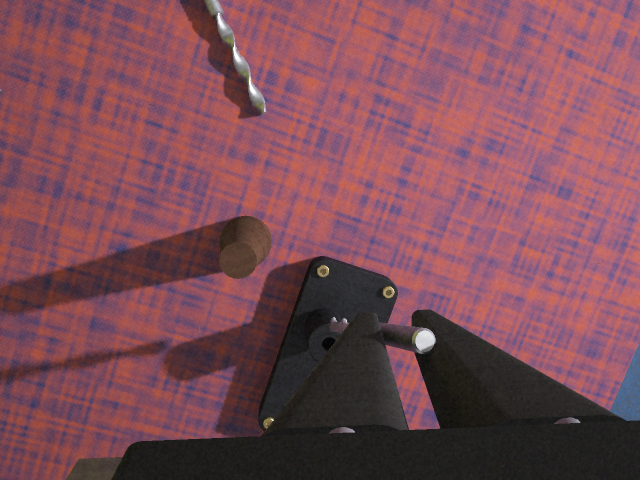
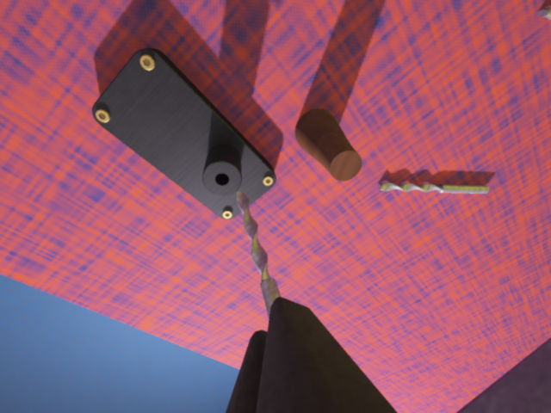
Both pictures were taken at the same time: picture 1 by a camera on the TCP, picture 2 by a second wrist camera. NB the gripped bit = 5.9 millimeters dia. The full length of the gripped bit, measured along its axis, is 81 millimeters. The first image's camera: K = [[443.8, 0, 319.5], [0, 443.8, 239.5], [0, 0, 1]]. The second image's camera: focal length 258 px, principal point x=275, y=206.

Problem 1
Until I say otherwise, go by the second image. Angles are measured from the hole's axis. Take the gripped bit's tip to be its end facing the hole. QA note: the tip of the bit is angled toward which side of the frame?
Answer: Left
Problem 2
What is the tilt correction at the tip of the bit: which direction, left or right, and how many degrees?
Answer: Right, 11°
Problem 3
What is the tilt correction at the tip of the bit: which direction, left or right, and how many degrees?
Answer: Right, 11°
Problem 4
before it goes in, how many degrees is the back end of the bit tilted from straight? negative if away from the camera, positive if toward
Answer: -14°
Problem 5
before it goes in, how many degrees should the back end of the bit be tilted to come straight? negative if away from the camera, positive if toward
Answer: +14°
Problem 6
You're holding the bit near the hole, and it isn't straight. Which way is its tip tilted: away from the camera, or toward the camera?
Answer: toward
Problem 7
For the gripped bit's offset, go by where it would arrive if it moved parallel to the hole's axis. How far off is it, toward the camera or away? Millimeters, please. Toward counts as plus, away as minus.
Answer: -4.9 mm
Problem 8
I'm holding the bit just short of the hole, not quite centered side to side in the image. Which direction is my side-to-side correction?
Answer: Leftward.
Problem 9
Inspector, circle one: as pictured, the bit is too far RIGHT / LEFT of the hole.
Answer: Right
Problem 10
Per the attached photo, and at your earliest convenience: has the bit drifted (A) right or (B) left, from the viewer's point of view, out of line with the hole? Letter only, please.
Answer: A
